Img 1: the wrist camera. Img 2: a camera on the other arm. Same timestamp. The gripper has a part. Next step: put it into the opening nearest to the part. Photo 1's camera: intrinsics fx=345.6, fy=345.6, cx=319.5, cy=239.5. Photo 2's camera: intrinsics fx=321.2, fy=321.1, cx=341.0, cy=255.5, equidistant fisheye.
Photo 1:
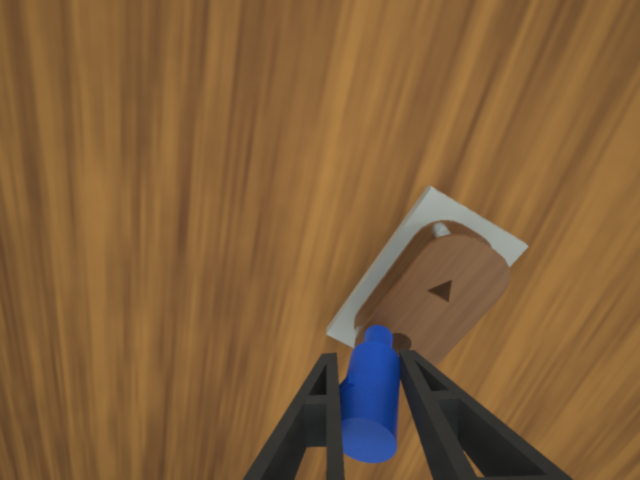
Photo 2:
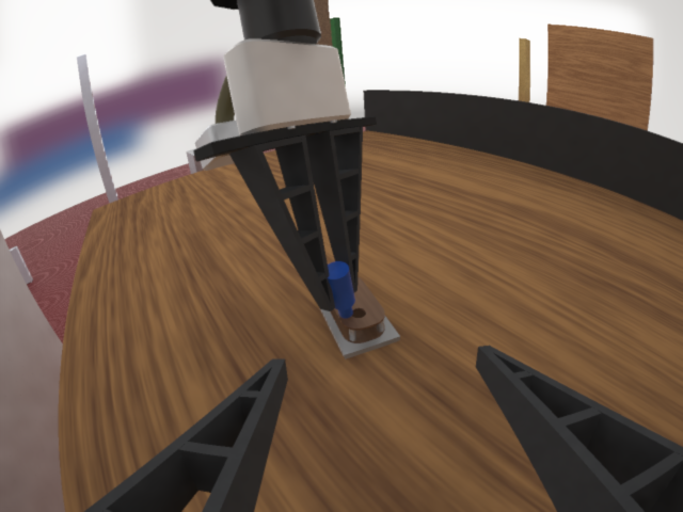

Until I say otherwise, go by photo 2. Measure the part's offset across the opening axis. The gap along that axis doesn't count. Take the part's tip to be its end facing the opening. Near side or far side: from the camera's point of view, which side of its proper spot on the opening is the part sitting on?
Near side
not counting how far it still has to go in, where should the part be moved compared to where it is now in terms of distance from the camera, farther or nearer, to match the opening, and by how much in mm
farther, 1.7 mm
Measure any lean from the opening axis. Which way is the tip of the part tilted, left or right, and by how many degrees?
Right, 5.4 degrees
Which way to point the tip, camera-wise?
Toward the camera.
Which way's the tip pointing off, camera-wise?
Away from the camera.
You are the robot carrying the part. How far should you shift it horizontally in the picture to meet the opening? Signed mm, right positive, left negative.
+8.7 mm
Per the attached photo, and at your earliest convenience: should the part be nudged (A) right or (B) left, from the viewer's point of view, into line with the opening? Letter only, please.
A
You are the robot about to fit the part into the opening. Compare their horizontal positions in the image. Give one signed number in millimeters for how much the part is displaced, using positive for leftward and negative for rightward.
+8.7 mm
